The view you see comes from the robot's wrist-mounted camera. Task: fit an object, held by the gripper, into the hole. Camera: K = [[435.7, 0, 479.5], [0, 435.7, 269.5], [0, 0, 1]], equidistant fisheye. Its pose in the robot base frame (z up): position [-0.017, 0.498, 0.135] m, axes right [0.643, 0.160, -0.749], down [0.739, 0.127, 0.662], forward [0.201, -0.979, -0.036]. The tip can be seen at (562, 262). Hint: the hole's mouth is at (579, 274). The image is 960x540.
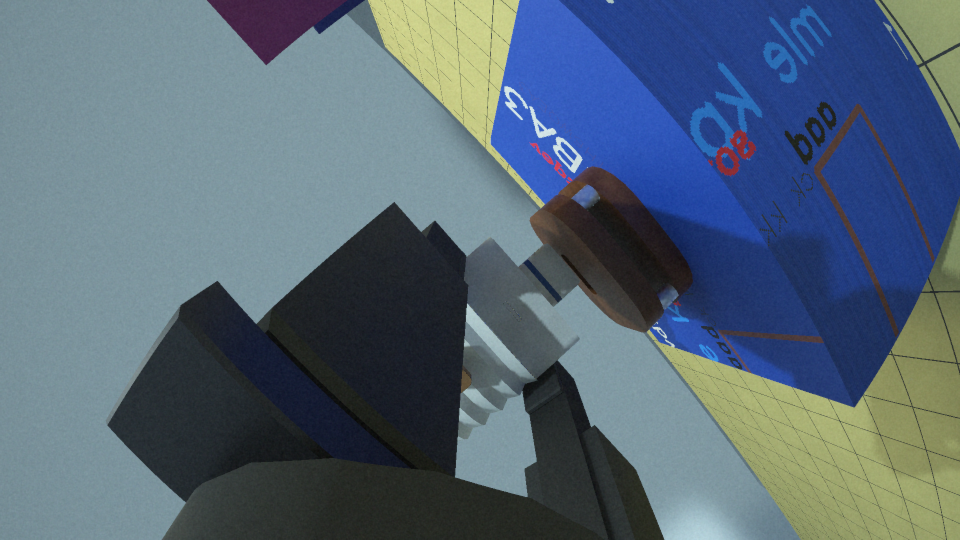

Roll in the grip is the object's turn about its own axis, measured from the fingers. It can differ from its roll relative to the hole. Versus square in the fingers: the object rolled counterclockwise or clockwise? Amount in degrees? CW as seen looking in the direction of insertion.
counterclockwise, 14°

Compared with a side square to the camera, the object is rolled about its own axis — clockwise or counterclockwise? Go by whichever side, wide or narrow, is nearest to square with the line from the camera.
clockwise

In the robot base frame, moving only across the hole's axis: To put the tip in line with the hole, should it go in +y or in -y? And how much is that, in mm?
+y, 2.2 mm

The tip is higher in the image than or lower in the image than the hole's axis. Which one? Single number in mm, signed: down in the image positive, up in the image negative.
-5.9

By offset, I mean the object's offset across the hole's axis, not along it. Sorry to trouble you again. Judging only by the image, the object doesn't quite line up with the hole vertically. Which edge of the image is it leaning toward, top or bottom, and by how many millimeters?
Top, 5.9 mm

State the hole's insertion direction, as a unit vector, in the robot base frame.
[0.00, 0.00, -1.00]

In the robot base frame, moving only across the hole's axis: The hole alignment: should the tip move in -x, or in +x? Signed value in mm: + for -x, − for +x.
-5.5

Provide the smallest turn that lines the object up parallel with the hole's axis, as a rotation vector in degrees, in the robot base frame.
[0, 0, 0]
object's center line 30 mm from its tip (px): (487, 330)
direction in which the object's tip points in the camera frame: [0.75, -0.66, 0.04]
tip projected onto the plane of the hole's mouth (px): (565, 260)
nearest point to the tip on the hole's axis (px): (576, 277)
